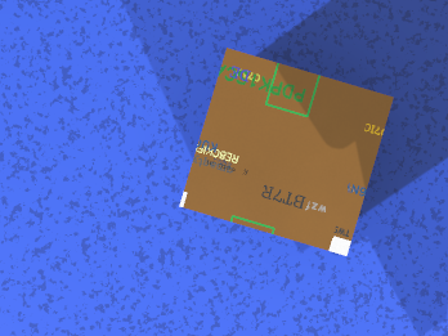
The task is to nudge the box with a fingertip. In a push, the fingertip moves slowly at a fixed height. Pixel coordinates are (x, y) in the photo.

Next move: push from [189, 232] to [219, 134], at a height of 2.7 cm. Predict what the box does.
It slides, and turns clockwise by about 35° (seen from above).
